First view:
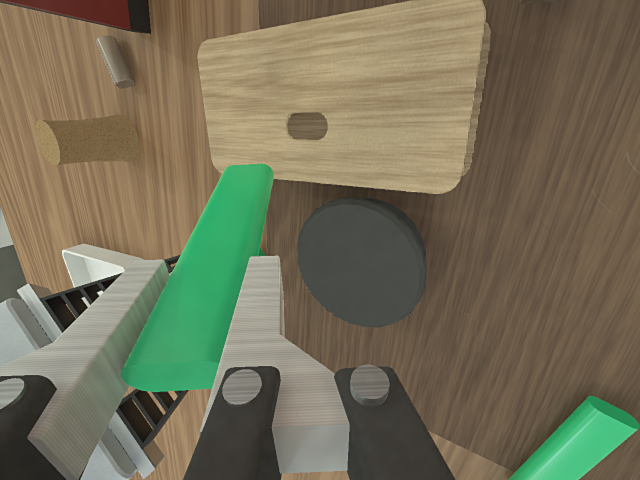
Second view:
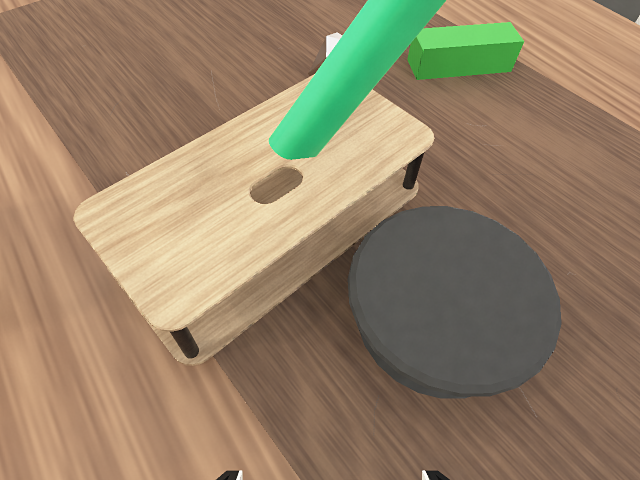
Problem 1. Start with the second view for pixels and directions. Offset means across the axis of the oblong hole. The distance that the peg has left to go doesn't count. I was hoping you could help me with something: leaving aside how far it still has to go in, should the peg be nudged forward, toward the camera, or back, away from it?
back

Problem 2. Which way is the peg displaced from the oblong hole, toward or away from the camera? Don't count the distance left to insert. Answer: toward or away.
toward

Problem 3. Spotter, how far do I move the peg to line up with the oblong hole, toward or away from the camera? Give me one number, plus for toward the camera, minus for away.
-15.2 mm

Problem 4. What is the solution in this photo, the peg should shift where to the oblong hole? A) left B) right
A

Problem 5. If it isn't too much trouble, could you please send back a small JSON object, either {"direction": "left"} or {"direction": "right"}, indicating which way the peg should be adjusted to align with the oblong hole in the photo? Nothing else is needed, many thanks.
{"direction": "left"}

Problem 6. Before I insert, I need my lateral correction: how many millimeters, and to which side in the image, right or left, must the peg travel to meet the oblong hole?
6.0 mm, left

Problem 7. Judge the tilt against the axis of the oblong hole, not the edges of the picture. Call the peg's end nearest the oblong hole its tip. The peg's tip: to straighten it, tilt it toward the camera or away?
Away, by 7°.

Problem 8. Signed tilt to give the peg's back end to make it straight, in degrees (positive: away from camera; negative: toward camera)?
-7°

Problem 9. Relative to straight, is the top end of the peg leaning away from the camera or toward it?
It leans 7 degrees away from the camera.

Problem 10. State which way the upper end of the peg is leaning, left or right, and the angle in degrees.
Right, 34 degrees

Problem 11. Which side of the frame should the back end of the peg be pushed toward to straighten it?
Left
